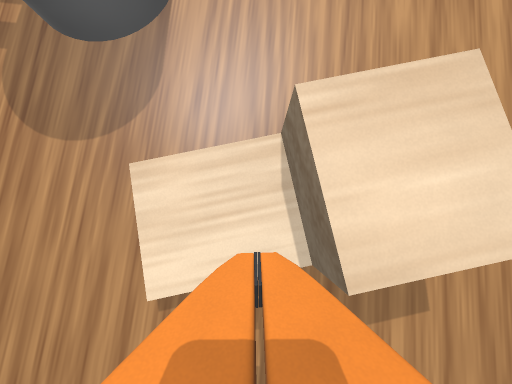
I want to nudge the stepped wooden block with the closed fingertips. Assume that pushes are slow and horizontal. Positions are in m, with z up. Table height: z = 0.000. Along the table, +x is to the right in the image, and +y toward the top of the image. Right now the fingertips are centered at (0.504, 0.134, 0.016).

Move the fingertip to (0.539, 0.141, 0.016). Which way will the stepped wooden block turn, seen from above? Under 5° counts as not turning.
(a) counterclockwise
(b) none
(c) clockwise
a

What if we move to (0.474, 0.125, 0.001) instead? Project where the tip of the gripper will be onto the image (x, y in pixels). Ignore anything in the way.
(190, 276)
